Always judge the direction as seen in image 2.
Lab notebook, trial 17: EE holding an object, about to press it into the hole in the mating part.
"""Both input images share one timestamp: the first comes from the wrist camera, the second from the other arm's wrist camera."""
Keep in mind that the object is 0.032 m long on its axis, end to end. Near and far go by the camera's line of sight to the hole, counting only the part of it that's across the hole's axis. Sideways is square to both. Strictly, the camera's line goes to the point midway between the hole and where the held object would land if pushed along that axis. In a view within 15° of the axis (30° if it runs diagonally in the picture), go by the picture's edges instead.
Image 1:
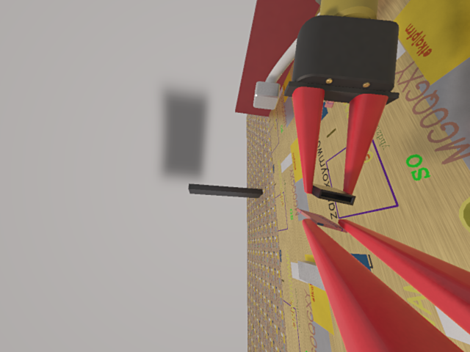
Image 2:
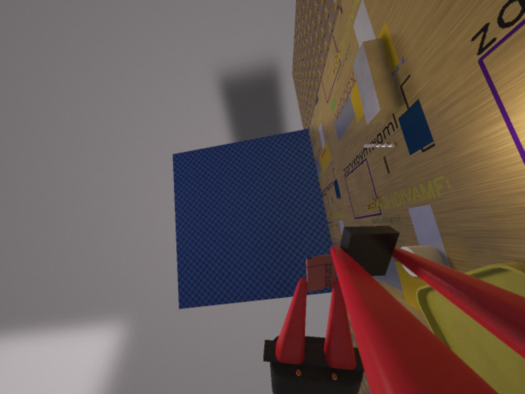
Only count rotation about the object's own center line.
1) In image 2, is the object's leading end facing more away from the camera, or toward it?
toward
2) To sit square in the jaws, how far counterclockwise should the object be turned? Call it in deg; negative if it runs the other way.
-16
